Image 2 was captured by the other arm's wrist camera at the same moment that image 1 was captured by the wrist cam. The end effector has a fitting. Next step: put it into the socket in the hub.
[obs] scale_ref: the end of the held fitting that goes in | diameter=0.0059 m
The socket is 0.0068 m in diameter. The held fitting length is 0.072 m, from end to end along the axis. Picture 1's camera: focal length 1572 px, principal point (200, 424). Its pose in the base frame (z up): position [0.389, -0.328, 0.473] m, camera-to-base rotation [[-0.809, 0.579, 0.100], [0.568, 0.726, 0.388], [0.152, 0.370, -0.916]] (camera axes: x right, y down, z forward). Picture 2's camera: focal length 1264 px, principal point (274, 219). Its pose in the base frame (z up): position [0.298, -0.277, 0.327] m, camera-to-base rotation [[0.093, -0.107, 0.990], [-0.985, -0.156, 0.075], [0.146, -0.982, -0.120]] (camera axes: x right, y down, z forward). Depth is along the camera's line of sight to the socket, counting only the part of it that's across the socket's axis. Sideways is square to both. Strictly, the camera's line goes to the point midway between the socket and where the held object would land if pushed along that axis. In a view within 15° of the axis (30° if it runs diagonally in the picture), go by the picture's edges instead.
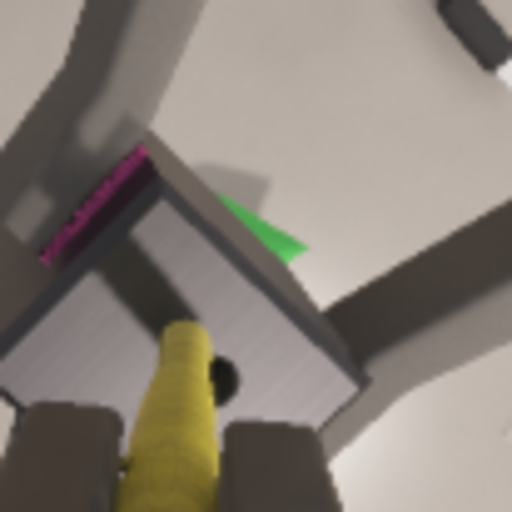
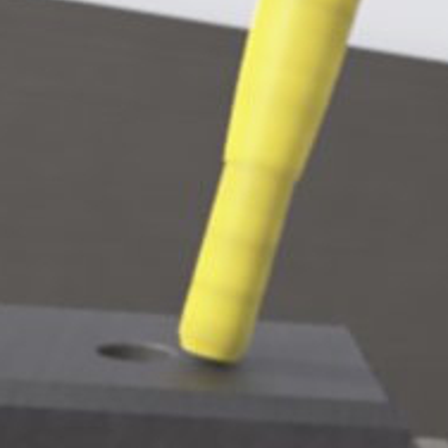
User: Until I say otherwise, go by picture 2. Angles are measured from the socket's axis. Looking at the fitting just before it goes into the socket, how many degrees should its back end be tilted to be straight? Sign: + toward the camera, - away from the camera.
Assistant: +6°
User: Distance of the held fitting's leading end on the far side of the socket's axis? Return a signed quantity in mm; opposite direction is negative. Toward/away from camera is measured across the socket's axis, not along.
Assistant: -1.7
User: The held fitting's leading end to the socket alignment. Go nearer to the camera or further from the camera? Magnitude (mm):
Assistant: 1.7 mm further
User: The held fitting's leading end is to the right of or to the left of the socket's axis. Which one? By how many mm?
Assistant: 6.3 mm right
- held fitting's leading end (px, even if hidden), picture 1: (185, 341)
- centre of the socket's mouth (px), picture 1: (210, 383)
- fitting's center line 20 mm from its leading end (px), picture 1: (178, 401)
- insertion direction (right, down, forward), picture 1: [-0.19, -0.42, 0.89]
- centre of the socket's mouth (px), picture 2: (135, 351)
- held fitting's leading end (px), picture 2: (209, 353)
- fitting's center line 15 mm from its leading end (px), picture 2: (257, 184)
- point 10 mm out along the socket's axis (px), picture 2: (143, 237)
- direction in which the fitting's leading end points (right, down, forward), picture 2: [-0.27, 0.96, -0.01]
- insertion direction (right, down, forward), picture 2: [-0.08, 0.99, 0.12]
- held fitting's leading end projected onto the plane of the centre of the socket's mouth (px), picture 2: (209, 361)
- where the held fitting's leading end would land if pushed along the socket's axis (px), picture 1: (184, 339)
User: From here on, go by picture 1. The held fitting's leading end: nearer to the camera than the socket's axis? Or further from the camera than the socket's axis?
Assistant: nearer
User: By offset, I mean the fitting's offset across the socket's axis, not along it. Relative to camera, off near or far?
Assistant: Near
